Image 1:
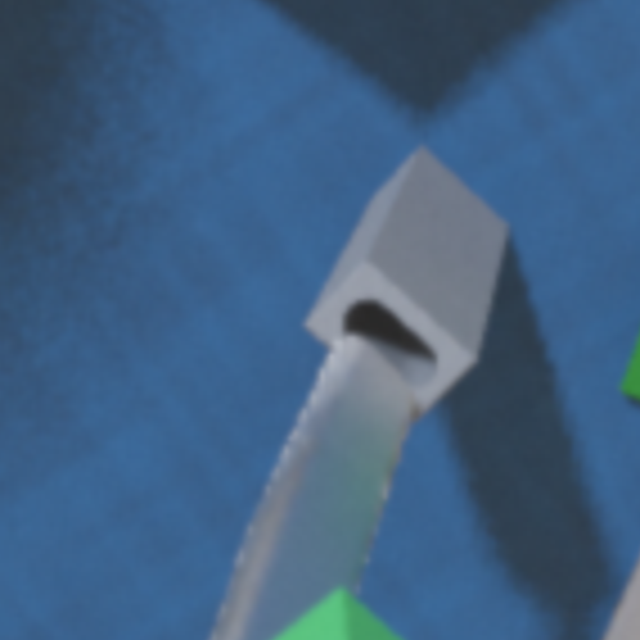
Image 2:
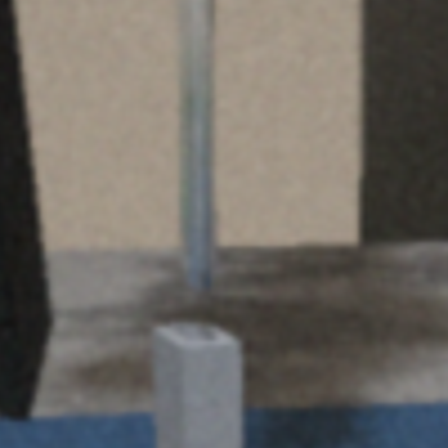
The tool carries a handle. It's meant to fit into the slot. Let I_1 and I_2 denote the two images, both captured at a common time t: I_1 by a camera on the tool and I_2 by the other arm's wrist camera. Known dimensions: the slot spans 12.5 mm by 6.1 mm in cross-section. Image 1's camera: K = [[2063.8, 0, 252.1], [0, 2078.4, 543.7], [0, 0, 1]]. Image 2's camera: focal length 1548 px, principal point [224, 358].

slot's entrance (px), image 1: [389, 344]
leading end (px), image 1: [377, 369]
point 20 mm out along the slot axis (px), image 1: [369, 397]
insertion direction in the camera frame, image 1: [0.17, -0.36, 0.92]
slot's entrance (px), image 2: [196, 333]
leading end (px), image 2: [198, 285]
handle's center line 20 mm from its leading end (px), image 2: [197, 170]
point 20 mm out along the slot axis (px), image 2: [194, 220]
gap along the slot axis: 8.6 mm
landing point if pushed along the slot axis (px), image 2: [199, 333]
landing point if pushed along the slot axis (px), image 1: [385, 347]
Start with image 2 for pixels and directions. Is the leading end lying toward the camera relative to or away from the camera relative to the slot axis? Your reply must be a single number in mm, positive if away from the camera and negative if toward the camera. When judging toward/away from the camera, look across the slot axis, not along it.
0.1
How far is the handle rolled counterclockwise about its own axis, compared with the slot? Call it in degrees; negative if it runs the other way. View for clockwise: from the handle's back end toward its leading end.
-5
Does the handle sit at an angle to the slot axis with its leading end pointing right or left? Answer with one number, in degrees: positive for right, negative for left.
0
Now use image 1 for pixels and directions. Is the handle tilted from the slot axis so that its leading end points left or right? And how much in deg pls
0°
